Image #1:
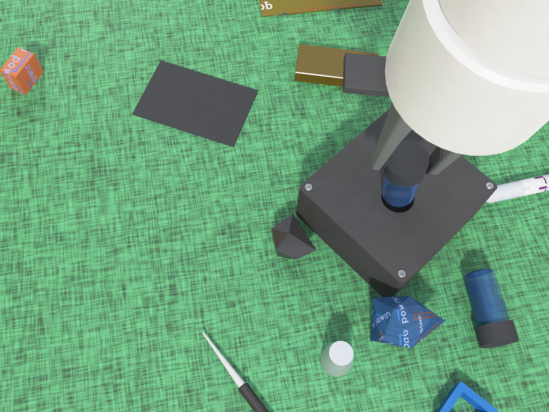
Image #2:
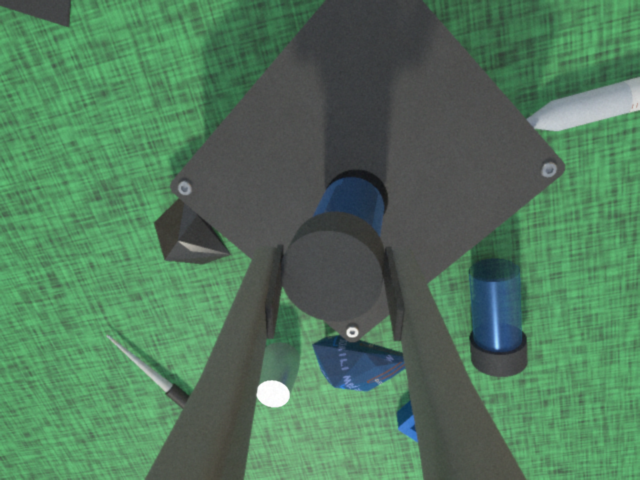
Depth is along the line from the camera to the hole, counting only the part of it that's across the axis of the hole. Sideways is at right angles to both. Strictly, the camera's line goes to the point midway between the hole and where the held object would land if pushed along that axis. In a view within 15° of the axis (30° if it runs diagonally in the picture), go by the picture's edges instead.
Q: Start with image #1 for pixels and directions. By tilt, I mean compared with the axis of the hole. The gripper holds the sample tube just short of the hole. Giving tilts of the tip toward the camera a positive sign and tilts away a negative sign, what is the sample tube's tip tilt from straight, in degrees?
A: -5°

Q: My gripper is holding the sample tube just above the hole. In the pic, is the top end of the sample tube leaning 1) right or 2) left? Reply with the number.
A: 2

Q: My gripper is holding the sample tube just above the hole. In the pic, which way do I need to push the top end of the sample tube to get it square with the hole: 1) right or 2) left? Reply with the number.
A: 1

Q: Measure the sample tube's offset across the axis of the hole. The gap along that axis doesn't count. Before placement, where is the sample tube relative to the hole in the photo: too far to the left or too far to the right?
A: It's too far to the left.

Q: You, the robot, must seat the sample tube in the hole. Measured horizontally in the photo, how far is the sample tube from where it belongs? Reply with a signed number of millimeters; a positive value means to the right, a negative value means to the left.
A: -1.3 mm
